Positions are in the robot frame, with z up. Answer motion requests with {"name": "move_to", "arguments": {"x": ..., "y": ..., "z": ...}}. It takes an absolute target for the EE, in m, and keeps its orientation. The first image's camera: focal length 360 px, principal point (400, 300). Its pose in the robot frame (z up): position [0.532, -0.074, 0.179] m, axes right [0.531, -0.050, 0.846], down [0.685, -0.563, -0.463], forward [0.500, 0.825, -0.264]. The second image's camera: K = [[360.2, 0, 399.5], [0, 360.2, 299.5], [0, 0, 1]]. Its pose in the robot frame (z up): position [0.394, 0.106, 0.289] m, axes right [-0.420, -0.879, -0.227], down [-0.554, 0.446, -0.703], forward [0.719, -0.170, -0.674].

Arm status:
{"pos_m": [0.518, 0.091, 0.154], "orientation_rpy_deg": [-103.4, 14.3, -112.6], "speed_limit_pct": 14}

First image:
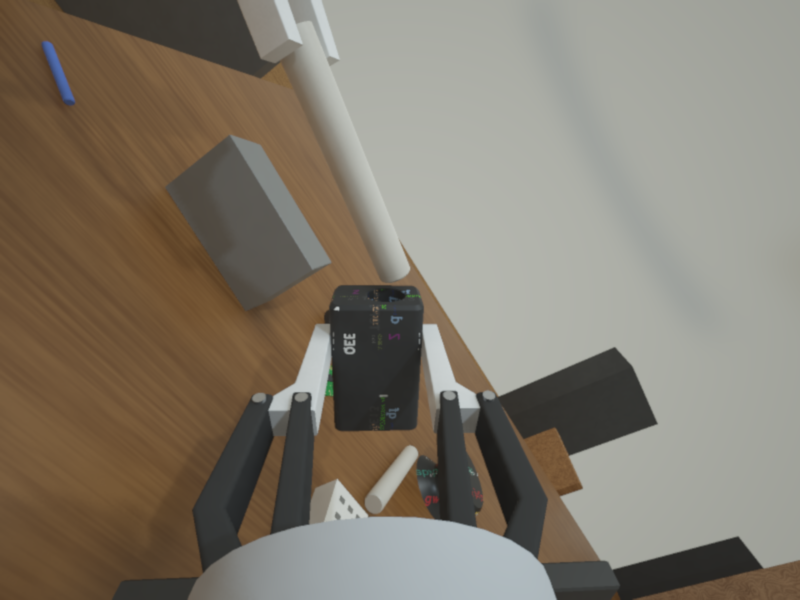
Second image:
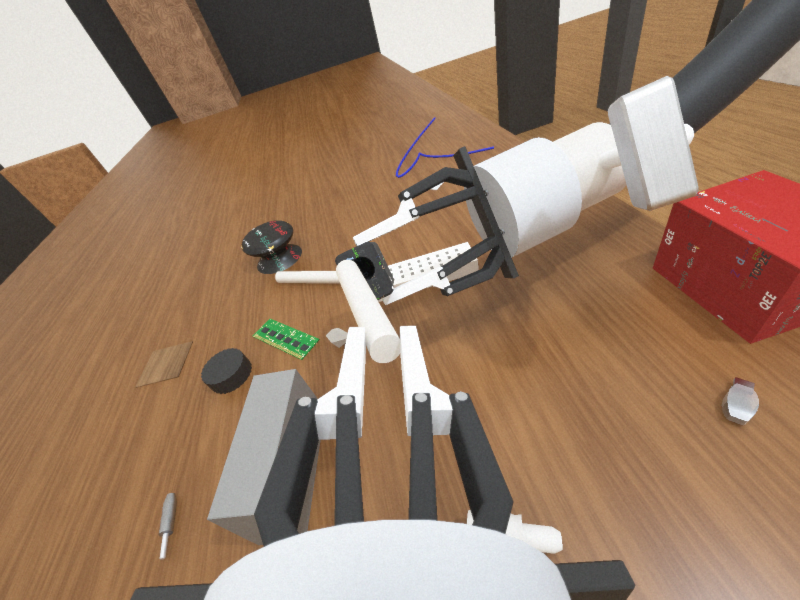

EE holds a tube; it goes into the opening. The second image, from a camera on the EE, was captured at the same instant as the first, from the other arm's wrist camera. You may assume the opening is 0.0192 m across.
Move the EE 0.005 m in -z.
{"name": "move_to", "arguments": {"x": 0.518, "y": 0.091, "z": 0.149}}
